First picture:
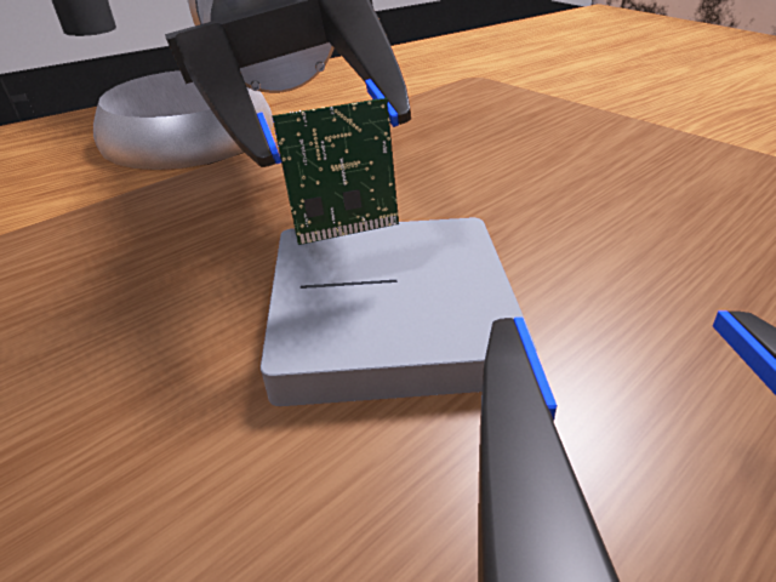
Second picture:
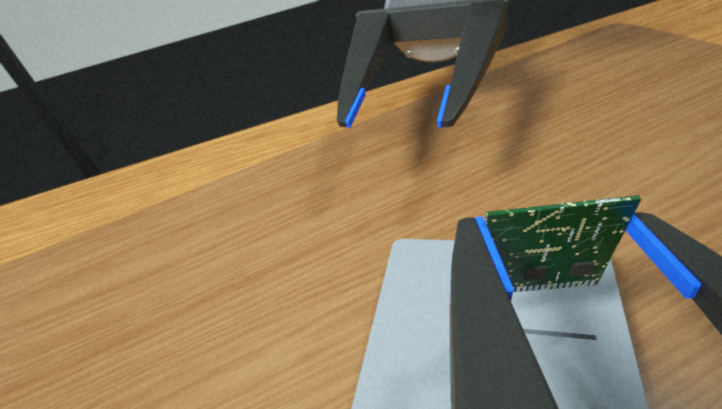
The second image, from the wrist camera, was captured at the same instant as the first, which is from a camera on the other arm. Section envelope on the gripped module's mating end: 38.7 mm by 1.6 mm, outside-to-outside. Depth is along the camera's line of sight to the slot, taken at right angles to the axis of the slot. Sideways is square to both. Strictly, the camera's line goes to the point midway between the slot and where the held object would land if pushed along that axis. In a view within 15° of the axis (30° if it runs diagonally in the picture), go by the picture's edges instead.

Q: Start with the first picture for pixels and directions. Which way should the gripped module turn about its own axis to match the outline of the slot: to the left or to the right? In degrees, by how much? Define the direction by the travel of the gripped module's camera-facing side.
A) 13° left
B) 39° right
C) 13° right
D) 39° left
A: A
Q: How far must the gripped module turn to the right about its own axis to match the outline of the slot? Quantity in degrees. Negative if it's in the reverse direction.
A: -13
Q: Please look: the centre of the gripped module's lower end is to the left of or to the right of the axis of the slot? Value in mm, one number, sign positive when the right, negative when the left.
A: 1.7
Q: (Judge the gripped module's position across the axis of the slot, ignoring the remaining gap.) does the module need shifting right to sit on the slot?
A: no
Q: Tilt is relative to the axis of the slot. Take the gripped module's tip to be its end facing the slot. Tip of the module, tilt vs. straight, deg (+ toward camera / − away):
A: 10°
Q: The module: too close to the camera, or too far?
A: Too close
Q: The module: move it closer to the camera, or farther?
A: Farther
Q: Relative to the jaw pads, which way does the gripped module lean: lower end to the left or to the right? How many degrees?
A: Left, 8°
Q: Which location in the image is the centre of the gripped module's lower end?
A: [349, 234]
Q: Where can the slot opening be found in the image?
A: [348, 283]
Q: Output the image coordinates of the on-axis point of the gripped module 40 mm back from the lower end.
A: [333, 123]
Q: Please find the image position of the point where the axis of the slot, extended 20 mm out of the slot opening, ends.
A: [345, 242]
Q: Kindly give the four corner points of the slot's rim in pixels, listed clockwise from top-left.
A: [300, 285], [397, 279], [397, 282], [300, 288]
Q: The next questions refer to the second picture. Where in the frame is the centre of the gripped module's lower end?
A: [536, 288]
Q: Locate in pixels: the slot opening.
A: [538, 332]
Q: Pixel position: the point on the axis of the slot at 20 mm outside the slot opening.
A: [541, 299]
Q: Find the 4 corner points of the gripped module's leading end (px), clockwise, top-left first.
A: [479, 291], [595, 281], [596, 285], [480, 295]
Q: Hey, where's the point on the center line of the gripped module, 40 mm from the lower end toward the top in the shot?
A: [558, 217]
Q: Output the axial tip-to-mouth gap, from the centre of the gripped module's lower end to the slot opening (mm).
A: 24.3 mm
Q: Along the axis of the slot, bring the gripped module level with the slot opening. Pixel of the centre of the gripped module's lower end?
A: [532, 328]
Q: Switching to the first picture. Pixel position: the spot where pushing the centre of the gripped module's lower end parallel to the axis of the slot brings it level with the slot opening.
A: [353, 285]
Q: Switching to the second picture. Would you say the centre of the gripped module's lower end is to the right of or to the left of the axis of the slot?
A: Left
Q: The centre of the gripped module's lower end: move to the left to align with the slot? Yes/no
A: No
